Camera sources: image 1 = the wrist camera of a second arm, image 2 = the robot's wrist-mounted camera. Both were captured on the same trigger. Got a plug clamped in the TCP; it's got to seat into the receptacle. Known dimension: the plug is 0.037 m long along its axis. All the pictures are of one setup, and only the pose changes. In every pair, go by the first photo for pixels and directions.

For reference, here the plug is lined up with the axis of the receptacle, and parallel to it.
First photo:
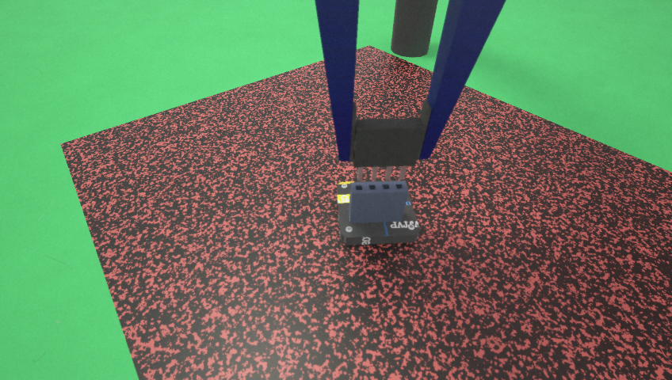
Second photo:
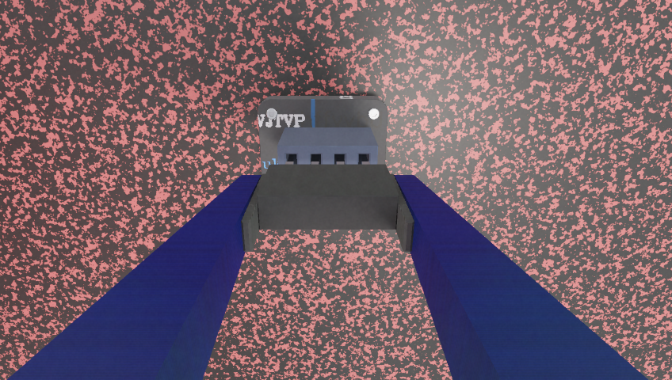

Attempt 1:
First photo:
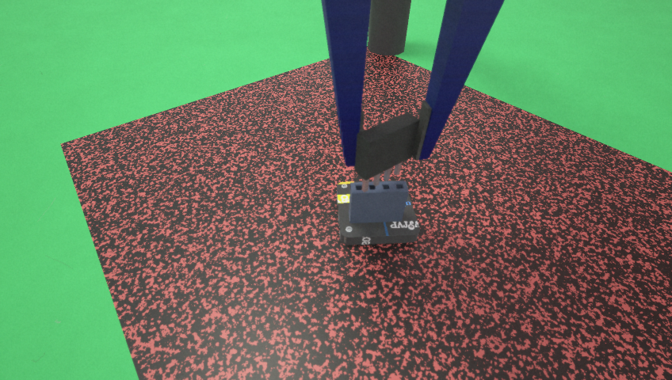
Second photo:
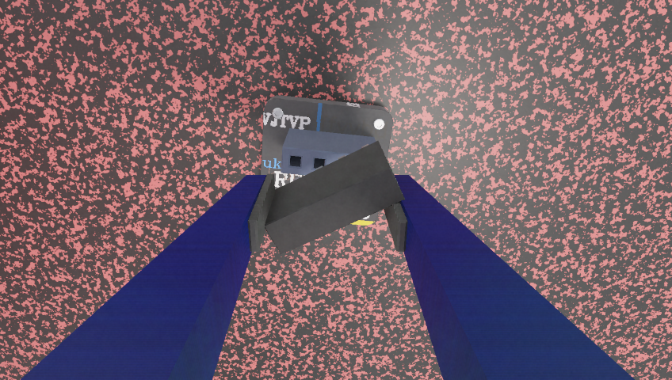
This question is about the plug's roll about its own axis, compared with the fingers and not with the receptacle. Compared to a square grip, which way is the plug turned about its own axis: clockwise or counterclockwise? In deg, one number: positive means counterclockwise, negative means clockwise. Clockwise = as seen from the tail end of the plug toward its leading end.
26.5
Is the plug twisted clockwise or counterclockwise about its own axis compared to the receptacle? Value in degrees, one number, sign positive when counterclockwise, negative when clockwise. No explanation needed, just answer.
32.6
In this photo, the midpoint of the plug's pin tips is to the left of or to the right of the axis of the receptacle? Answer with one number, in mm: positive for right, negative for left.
0.6
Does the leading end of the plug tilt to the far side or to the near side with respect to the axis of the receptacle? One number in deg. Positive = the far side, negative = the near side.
0.0

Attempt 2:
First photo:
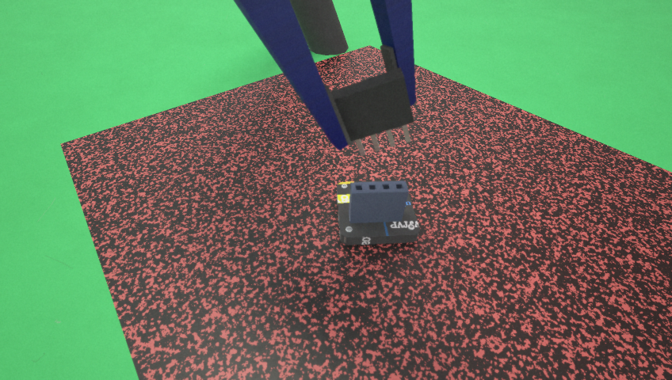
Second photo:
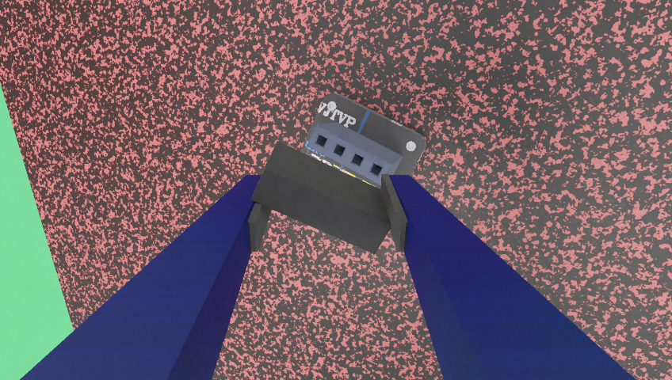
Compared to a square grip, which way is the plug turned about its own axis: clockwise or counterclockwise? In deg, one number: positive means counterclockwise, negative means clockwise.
-26.2
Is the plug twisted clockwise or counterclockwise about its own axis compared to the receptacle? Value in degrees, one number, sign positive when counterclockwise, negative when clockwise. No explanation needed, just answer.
-2.6
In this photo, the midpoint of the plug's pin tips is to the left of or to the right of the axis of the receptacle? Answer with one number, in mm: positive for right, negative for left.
0.0

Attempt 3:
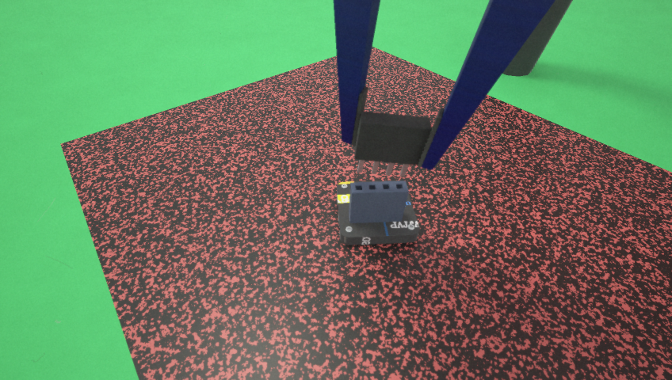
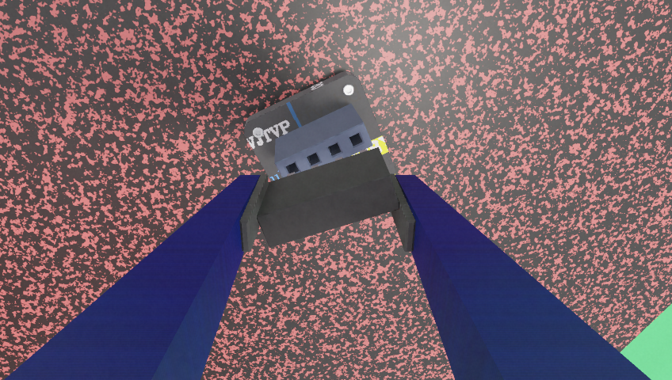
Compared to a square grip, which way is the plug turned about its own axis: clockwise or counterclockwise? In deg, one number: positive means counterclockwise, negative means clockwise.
18.5
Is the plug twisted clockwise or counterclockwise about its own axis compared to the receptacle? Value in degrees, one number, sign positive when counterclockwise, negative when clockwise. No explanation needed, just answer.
-5.8
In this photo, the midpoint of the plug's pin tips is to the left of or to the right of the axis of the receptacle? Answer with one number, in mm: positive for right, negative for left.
-0.3
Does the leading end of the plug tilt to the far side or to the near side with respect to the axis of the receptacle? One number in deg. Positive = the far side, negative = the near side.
4.7

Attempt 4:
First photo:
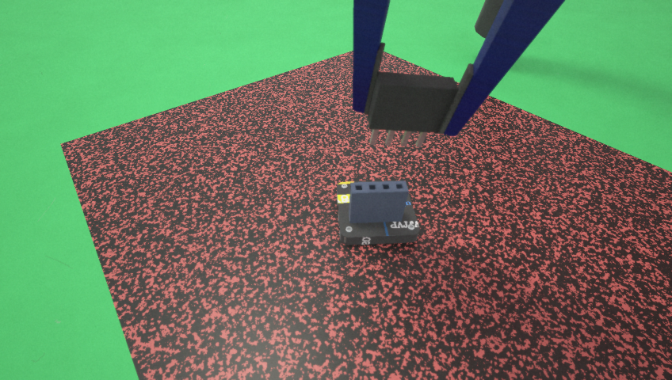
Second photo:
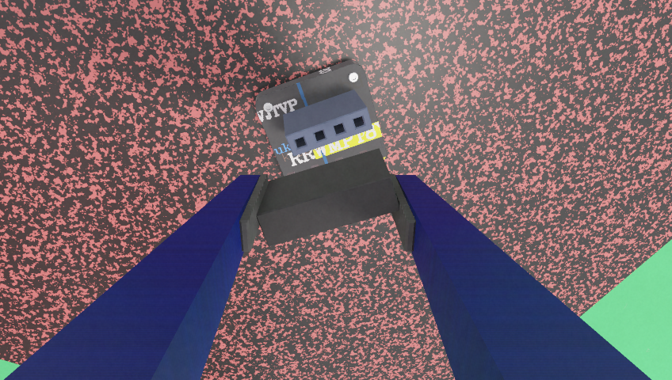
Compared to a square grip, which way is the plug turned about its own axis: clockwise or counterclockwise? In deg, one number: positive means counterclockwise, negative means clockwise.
17.2
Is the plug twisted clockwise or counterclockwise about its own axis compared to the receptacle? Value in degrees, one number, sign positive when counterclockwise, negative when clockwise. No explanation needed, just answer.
-0.9
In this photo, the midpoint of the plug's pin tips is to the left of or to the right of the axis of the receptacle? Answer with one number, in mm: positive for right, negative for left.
4.8
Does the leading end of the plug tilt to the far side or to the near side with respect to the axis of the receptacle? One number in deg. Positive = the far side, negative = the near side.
6.8

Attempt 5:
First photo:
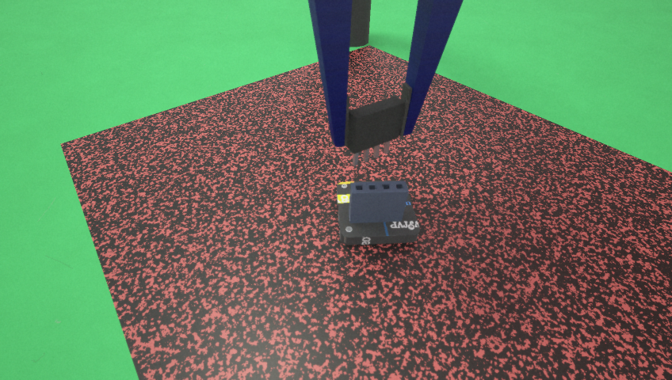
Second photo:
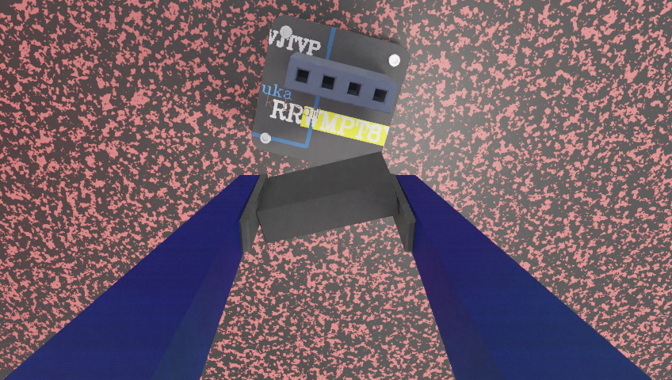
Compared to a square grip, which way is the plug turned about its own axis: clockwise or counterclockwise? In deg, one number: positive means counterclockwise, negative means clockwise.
13.7
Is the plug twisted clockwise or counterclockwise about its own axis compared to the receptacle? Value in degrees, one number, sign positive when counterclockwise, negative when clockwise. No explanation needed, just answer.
27.5
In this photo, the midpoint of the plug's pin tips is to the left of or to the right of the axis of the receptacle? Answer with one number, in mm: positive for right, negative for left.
-7.4
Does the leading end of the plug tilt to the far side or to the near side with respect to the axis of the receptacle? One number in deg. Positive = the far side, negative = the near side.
0.0
